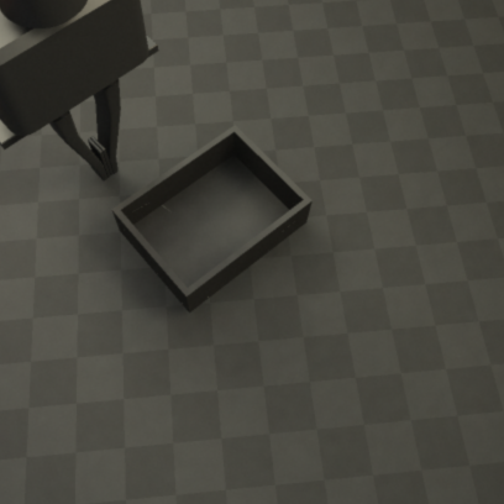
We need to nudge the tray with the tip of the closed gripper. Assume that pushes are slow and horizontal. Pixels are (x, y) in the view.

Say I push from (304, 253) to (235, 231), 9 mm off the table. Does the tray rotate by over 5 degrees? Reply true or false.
false
